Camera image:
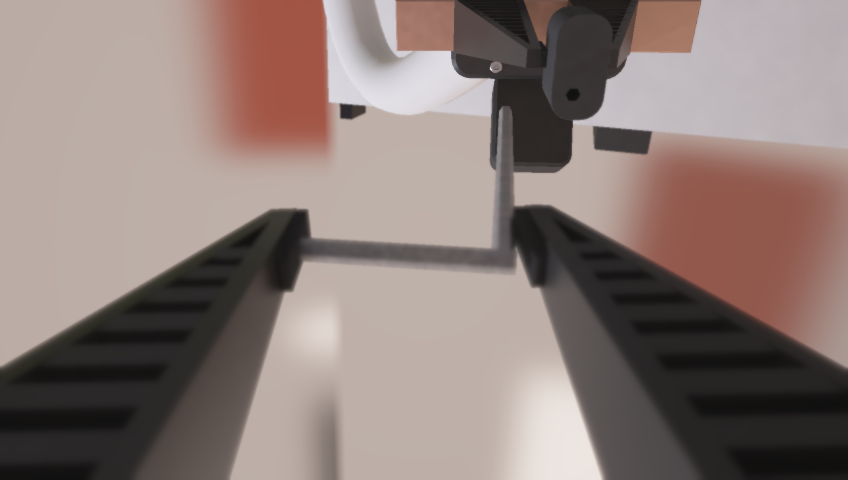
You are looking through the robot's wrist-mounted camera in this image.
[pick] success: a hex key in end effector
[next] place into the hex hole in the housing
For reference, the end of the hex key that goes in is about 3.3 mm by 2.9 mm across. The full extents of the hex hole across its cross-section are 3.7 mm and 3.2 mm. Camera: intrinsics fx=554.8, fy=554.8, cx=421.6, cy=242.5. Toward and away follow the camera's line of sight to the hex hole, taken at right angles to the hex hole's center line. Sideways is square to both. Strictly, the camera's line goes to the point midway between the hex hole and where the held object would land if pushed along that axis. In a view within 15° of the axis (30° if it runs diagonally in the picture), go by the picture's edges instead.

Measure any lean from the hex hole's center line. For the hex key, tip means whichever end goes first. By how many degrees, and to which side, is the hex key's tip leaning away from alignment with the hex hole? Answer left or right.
3 degrees, right
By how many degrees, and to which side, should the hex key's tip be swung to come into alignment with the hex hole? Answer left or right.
3 degrees, left
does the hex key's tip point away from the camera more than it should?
yes
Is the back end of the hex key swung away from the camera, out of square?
No
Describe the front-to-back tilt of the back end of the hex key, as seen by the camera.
Leaning toward the camera
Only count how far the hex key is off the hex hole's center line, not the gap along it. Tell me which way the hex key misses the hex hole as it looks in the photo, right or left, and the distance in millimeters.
Left, 16.9 millimeters
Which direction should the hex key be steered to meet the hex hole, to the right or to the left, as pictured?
It should be steered to the right.
